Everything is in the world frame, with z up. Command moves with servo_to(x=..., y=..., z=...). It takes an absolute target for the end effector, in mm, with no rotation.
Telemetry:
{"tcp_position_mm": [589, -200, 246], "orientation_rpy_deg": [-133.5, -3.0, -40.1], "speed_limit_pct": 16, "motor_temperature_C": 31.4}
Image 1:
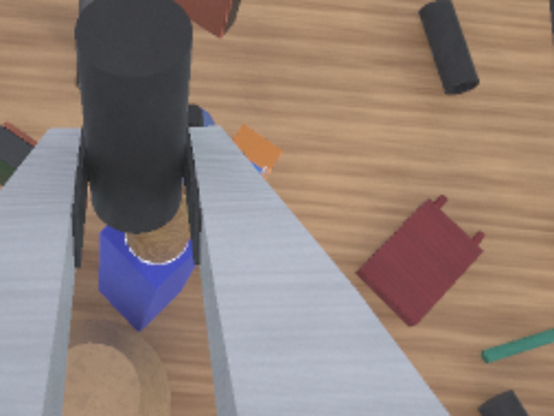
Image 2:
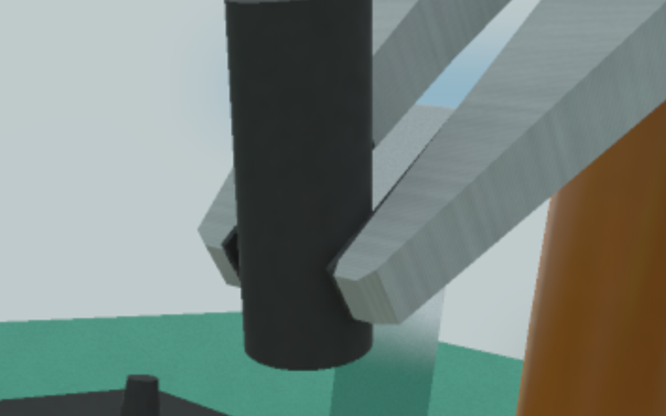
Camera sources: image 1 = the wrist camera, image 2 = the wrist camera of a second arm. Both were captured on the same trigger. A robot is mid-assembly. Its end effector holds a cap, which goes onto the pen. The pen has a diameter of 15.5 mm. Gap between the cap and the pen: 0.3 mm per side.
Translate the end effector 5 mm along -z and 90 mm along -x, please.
servo_to(x=499, y=-200, z=241)
